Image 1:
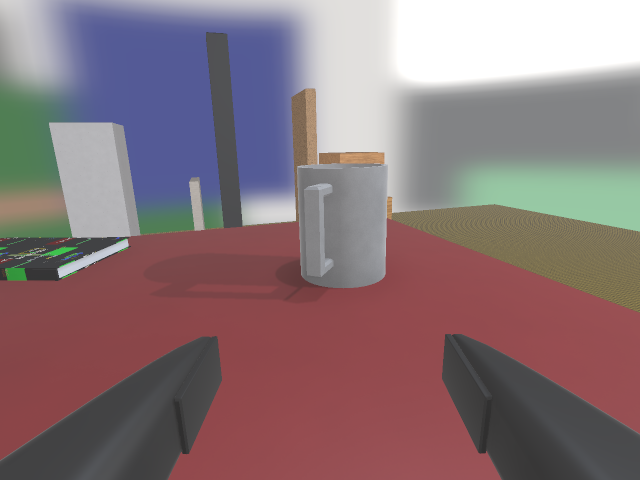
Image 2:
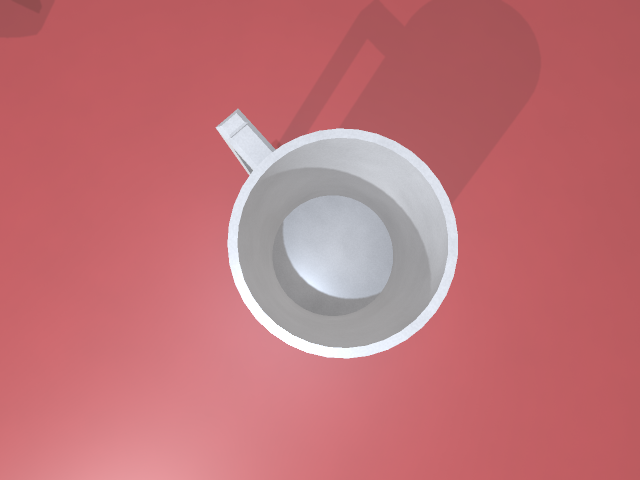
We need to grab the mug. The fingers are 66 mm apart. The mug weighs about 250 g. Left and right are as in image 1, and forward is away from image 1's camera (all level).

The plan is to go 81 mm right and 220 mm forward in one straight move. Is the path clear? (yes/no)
no
